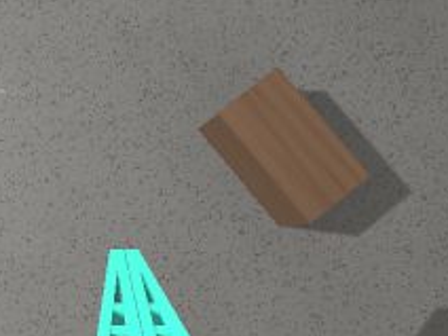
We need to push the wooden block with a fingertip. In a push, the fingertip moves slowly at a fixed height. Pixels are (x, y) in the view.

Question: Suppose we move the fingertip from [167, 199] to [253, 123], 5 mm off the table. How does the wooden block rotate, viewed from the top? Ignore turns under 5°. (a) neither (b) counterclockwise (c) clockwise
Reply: c
